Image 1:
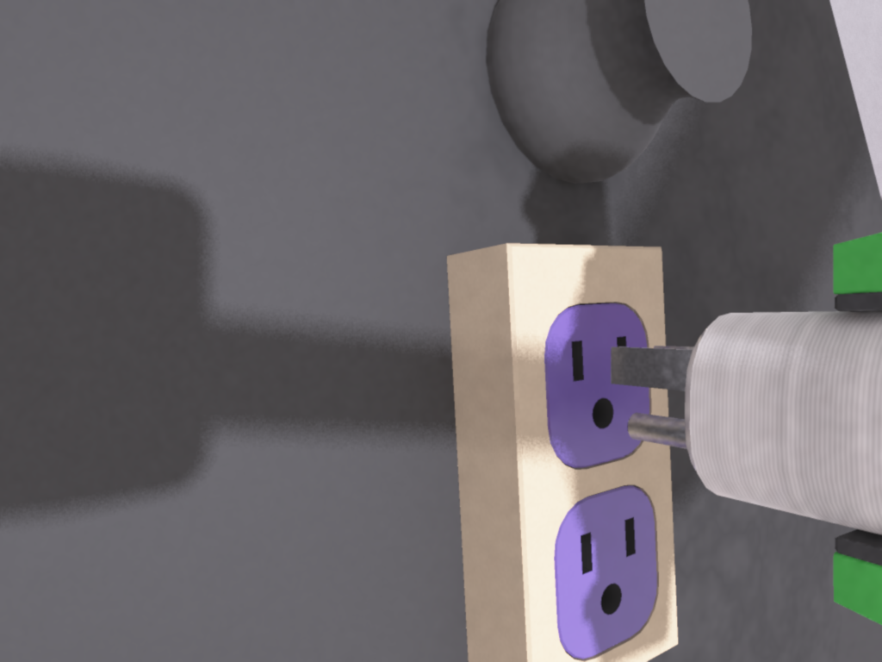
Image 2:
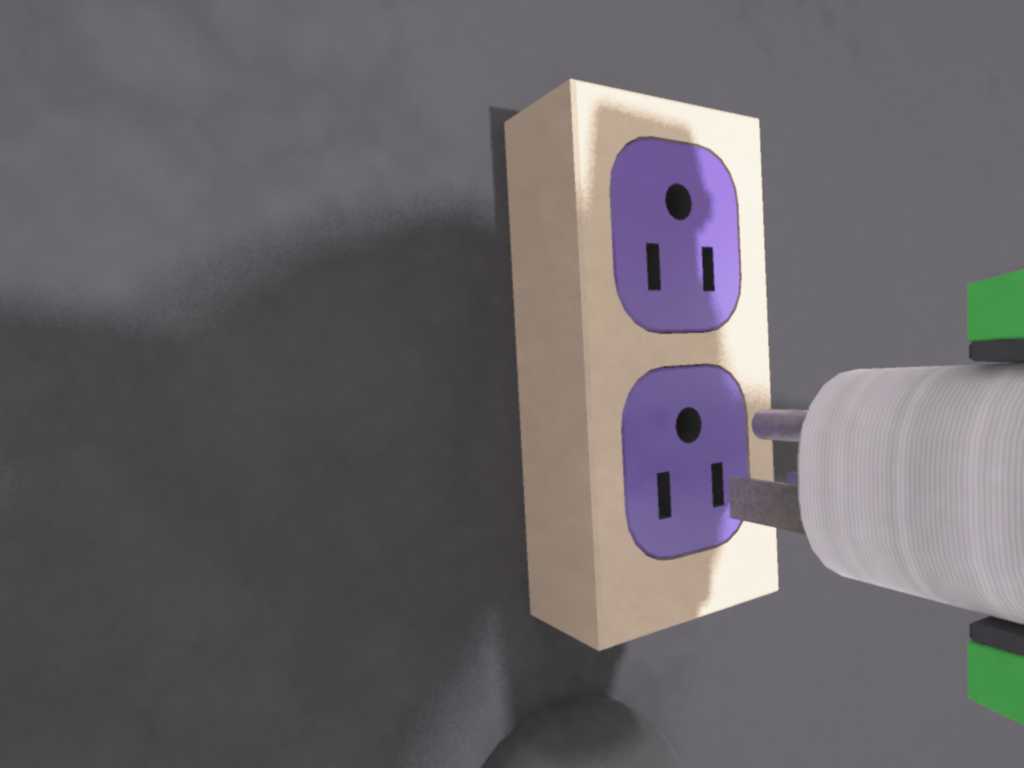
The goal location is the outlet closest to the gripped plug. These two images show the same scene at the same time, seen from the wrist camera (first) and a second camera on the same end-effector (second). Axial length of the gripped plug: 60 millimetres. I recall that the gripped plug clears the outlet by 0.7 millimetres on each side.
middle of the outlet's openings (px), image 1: (601, 383)
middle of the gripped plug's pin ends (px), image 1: (633, 392)
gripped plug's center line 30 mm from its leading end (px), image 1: (827, 413)
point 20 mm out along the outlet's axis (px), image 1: (694, 392)
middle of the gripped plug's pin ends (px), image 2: (760, 461)
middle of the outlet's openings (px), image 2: (690, 459)
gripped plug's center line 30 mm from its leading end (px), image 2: (963, 483)
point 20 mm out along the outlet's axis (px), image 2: (795, 472)
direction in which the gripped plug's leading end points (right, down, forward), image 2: [-0.44, 0.01, 0.90]
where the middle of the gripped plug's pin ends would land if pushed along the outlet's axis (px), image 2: (707, 455)
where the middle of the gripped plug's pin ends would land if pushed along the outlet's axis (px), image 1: (587, 387)

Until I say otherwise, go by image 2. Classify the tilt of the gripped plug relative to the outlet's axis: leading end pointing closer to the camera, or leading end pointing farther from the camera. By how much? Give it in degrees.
farther, 4°

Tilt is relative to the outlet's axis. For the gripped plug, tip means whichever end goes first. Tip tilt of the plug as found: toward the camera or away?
As found, the tip is tilted 4° away from the camera.

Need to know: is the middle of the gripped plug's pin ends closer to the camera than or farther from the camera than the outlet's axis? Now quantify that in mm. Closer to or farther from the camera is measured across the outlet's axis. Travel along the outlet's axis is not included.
farther, 4 mm

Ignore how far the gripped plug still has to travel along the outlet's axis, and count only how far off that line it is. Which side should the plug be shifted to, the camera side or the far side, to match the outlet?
The camera side, 4 mm.

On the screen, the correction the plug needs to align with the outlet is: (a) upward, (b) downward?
(b) downward

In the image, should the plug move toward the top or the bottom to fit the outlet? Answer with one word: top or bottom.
bottom

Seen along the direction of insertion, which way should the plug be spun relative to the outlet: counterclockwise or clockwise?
It should be spun counterclockwise.

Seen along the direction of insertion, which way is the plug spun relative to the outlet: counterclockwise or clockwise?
It's spun clockwise.

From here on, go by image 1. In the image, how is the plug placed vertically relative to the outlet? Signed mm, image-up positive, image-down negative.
-1 mm

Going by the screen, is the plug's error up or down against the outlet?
The error is down on the screen.
